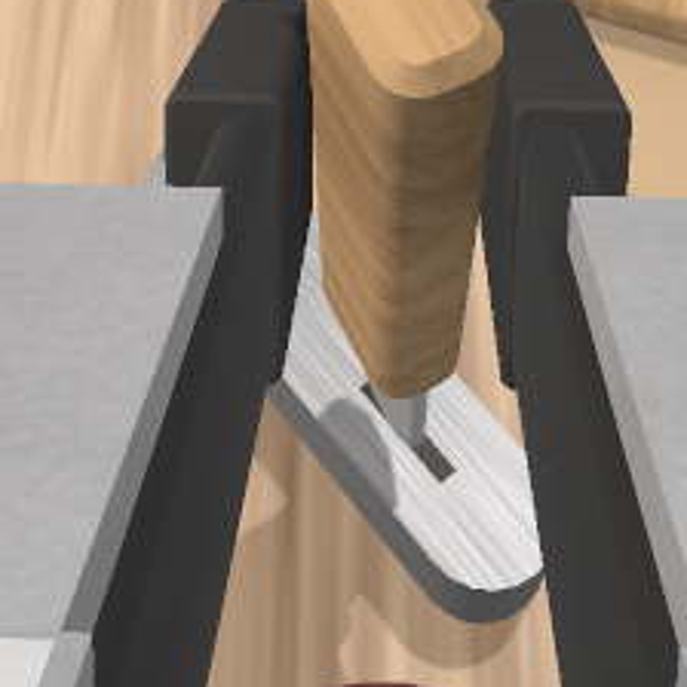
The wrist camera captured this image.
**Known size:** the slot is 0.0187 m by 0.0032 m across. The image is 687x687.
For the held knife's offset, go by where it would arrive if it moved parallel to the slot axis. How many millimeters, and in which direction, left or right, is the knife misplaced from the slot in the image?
3 mm, left
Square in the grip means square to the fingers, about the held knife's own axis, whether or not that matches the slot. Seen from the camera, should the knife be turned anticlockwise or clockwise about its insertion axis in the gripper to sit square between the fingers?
Clockwise
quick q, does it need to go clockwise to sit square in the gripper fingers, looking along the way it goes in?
yes
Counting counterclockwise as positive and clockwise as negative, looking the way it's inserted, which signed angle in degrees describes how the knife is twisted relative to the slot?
-12°
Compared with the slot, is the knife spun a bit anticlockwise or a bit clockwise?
clockwise
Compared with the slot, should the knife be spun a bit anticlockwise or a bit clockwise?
anticlockwise
